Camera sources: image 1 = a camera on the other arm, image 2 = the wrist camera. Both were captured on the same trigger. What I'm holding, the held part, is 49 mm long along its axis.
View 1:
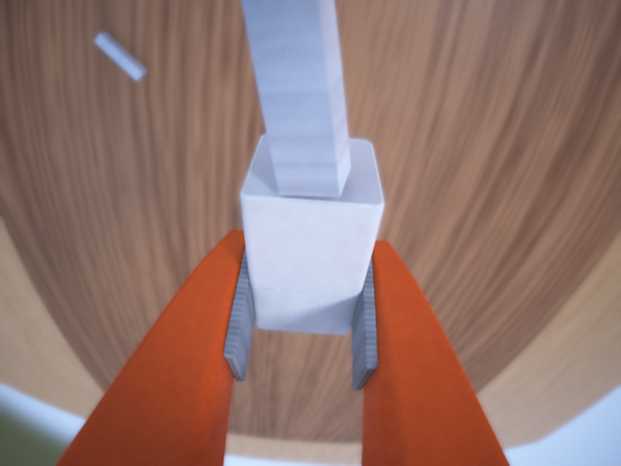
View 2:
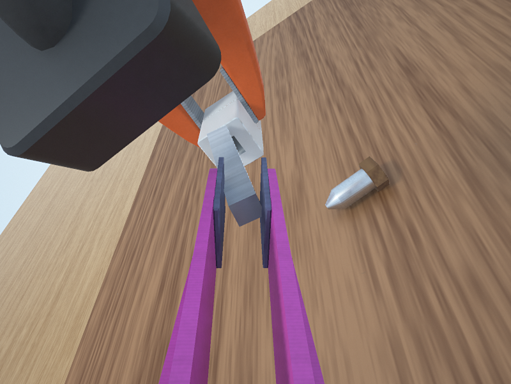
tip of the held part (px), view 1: x=316, y=180
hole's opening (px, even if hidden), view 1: x=315, y=162
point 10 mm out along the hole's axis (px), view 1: x=319, y=102
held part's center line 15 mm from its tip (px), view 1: x=301, y=72
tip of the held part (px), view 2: x=220, y=138
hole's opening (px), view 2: x=231, y=148
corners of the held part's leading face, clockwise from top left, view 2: x=206, y=133, x=225, y=125, x=234, y=142, x=215, y=151
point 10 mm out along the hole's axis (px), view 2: x=230, y=161
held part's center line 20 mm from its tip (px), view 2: x=229, y=161
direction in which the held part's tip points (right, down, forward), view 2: [-0.23, -0.52, 0.82]
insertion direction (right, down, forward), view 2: [-0.03, -0.56, 0.82]
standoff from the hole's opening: 1 mm
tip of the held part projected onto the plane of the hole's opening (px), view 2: x=220, y=137
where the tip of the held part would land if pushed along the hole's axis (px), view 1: x=316, y=186

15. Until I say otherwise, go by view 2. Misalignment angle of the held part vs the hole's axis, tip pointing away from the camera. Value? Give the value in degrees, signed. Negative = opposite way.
3

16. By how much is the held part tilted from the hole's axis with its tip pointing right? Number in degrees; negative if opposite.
-11

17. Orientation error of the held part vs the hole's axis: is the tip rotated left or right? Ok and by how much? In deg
11 degrees left

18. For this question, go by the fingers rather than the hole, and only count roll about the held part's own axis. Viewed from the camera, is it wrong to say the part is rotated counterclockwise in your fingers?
No

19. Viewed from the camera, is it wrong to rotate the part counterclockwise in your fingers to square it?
Yes

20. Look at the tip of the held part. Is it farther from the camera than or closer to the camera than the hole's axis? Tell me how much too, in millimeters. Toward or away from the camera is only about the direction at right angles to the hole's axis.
5 mm closer

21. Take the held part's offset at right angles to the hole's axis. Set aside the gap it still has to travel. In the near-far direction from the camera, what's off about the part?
It's too near the camera.

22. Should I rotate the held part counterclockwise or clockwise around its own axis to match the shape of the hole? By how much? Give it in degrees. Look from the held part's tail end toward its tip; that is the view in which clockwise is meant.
12 degrees counterclockwise

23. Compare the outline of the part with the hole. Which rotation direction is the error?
Clockwise
